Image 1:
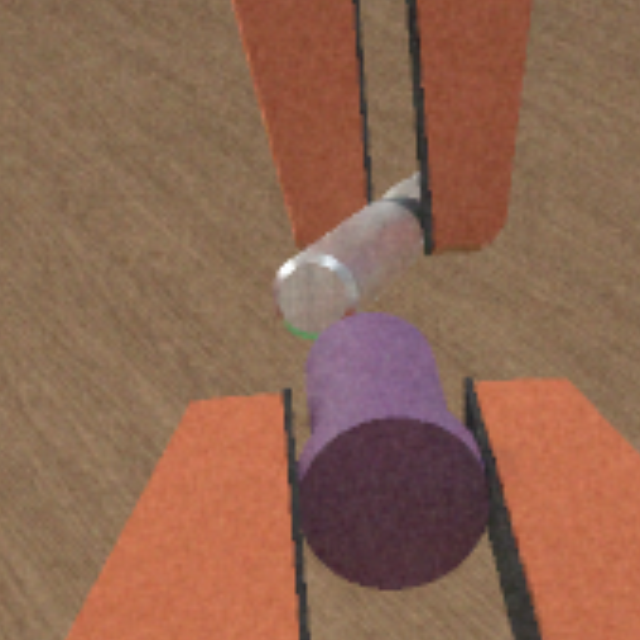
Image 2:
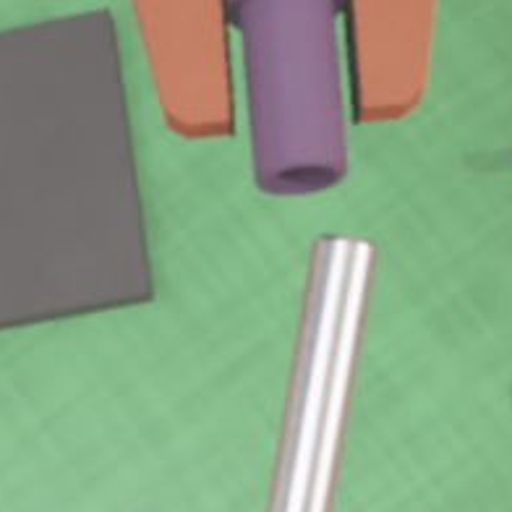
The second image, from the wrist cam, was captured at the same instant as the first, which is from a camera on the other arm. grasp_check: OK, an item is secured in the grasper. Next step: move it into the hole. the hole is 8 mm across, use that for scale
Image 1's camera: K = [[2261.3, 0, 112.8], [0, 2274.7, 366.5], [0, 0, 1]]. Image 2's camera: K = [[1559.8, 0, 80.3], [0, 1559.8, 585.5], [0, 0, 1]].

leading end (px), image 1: [312, 298]
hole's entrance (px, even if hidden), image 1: [369, 371]
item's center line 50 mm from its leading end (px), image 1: [413, 216]
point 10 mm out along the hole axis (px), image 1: [361, 325]
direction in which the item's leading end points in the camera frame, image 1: [-0.29, 0.20, -0.94]
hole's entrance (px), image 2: [301, 180]
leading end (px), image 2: [346, 239]
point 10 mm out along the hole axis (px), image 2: [309, 267]
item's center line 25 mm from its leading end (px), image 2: [306, 468]
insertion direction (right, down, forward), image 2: [-0.07, -0.99, 0.11]
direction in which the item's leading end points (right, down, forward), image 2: [0.16, -0.98, -0.11]
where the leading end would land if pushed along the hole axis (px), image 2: [340, 165]
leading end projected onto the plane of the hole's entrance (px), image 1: [317, 336]
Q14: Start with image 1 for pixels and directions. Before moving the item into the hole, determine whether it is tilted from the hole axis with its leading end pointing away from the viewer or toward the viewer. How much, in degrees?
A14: toward, 13.2°
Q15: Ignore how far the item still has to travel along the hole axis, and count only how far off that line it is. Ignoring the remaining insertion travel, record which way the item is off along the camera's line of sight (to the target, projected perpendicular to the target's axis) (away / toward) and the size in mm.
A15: Toward, 4 mm
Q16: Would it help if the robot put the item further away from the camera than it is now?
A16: Yes
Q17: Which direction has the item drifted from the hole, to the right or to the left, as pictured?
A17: It has drifted to the left.
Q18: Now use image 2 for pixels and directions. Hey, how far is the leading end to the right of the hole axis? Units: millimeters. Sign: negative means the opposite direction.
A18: 4
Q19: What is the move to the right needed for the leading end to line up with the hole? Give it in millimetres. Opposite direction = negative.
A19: -4
